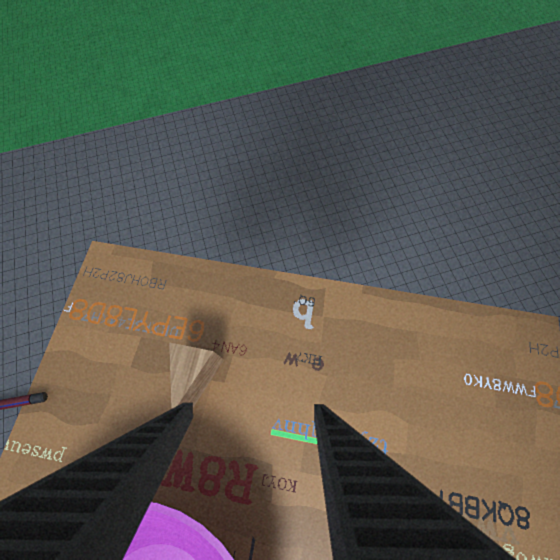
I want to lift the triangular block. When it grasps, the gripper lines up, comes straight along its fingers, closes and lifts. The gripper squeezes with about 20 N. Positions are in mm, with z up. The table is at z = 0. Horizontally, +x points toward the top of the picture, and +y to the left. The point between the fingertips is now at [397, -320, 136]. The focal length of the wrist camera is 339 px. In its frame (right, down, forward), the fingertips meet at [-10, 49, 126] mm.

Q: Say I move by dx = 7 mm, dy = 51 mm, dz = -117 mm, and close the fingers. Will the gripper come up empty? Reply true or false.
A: false

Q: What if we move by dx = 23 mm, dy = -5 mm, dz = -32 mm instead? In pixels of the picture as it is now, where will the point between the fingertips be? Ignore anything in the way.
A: [270, 359]

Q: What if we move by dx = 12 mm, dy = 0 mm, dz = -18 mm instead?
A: [257, 381]

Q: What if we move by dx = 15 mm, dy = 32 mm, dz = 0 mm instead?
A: [172, 370]

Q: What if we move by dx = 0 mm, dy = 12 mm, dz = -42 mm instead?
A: [236, 410]
